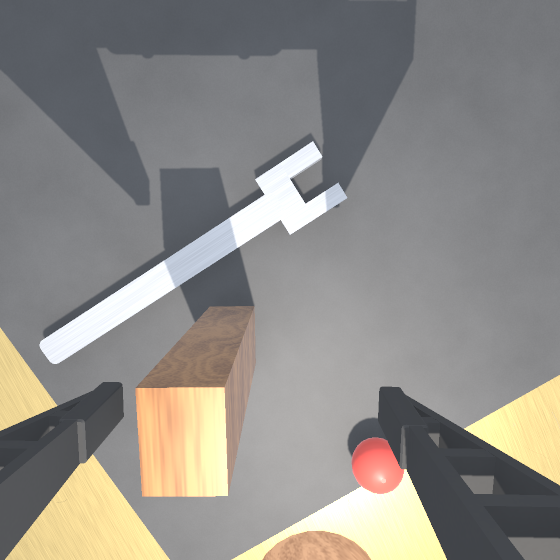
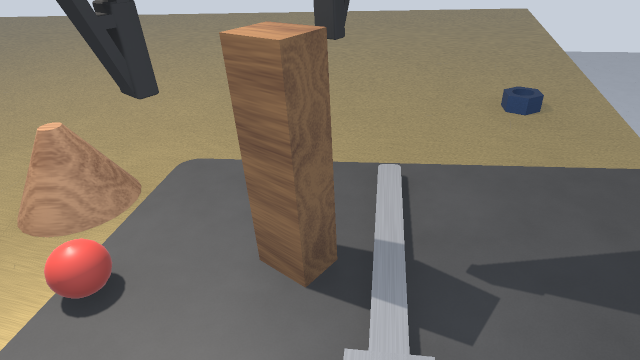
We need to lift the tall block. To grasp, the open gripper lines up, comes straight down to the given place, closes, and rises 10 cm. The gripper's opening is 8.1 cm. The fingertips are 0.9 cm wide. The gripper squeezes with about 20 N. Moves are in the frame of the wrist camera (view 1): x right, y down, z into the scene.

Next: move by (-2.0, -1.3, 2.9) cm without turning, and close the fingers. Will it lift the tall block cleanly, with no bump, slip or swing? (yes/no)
yes

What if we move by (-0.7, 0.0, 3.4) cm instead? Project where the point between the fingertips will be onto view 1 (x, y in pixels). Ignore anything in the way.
(239, 376)

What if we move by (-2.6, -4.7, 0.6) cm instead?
(174, 255)
